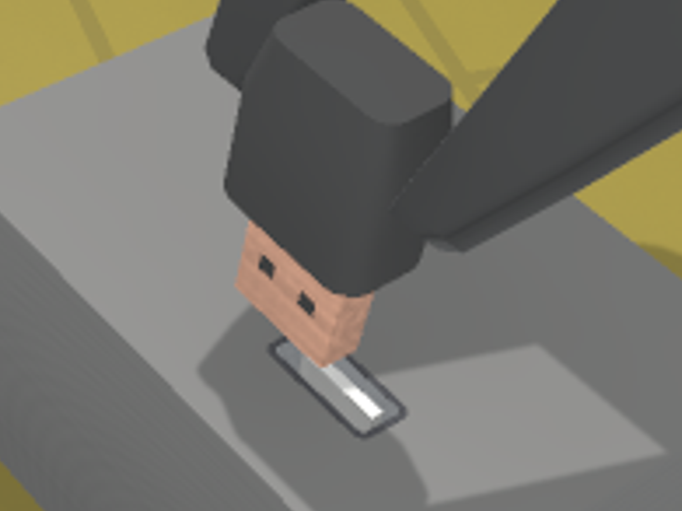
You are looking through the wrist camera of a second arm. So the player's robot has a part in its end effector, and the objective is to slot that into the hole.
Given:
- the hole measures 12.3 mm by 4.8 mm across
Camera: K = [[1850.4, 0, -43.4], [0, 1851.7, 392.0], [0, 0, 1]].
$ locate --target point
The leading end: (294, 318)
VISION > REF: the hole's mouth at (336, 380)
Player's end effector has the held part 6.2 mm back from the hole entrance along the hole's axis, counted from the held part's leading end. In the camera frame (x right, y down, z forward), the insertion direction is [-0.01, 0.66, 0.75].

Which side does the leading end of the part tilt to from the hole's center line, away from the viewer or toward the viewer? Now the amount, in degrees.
1 deg away
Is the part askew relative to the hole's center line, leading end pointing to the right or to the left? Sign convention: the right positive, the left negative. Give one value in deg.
-2
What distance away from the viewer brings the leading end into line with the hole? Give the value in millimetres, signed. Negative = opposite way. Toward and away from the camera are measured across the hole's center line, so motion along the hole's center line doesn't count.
-0.6
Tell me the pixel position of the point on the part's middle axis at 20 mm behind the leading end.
(337, 155)
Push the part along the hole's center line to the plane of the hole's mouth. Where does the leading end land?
(284, 364)
